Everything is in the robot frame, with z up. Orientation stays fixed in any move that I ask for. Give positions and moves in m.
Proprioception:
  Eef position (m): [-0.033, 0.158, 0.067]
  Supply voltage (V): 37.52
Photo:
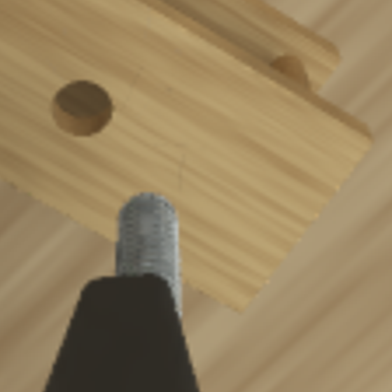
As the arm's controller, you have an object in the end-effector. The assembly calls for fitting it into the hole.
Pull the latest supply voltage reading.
37.52 V
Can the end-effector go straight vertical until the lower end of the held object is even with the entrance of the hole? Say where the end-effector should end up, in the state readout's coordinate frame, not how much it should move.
[-0.033, 0.158, 0.046]
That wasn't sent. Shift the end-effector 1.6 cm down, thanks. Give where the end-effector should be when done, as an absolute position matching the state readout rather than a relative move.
[-0.033, 0.158, 0.051]
